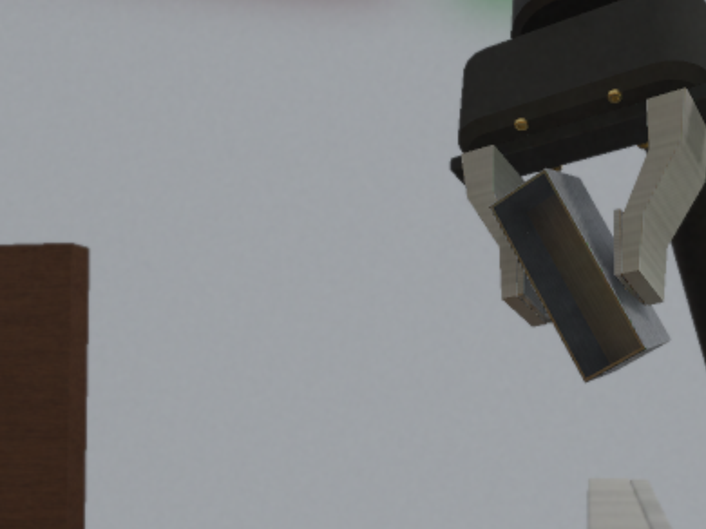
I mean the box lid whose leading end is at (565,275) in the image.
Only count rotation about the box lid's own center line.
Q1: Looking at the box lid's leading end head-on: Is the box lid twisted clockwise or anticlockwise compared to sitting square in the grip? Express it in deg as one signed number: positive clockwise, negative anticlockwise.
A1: -19
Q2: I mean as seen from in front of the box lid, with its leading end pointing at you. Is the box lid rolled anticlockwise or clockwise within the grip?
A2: anticlockwise
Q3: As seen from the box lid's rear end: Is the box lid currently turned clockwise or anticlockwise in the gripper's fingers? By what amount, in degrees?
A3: 19° clockwise
